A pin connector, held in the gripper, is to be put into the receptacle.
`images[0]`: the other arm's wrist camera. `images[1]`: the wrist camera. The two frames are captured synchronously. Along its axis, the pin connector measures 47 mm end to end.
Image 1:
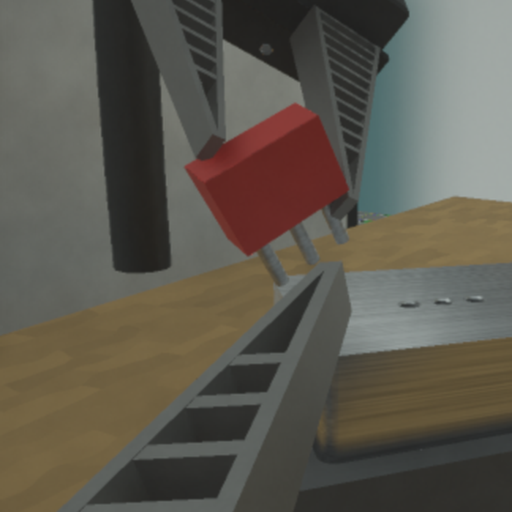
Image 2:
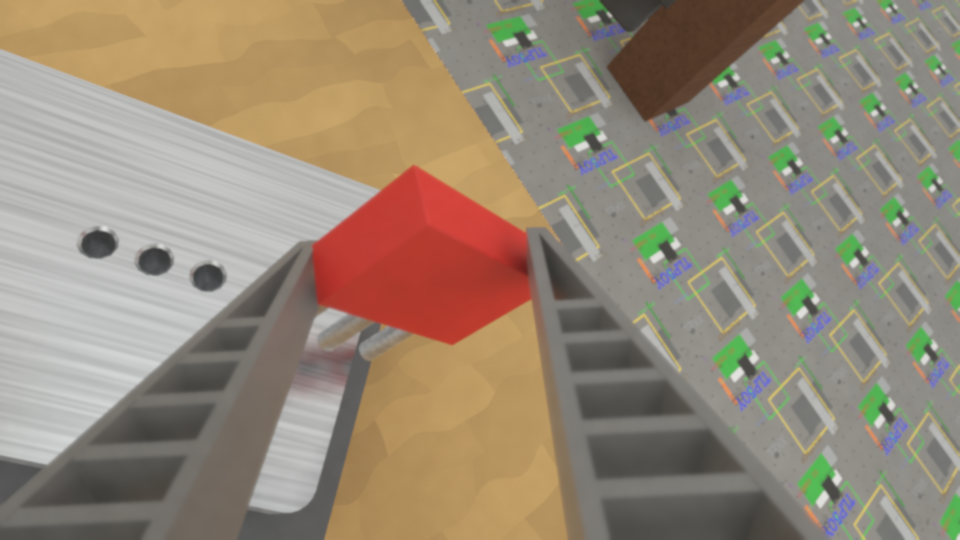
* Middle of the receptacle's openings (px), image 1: (442, 301)
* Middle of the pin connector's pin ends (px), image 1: (312, 260)
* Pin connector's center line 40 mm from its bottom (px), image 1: (262, 160)
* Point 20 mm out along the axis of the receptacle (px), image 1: (444, 244)
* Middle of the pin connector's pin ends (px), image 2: (325, 341)
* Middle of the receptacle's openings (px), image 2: (154, 259)
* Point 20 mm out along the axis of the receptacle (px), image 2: (146, 221)
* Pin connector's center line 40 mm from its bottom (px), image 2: (461, 250)
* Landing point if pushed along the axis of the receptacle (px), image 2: (315, 356)
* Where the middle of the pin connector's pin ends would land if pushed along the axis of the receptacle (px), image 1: (313, 301)

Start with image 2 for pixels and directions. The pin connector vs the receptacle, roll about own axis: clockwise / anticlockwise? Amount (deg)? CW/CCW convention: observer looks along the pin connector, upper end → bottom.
Anticlockwise, 16°

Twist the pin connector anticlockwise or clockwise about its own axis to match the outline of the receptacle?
Clockwise

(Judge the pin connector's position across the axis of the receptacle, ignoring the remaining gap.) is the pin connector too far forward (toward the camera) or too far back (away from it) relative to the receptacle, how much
too far forward, 20 mm

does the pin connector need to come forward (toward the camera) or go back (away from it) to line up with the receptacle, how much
back, 20 mm

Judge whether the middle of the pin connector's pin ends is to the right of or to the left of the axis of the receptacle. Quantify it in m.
Right, 0.038 m

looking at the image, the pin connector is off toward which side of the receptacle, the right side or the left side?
the right side

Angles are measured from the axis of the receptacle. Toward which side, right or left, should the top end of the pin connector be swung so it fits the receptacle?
left

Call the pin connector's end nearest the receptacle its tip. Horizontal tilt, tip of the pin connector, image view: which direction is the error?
Left

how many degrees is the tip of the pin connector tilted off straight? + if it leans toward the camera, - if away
+17°

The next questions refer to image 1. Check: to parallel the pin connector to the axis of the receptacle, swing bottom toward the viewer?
Yes

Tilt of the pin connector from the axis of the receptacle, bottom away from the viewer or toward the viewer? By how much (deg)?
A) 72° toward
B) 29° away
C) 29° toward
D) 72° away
B

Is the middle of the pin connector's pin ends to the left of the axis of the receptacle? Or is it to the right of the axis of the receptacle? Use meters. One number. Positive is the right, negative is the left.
-0.043

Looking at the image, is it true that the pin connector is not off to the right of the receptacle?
Yes
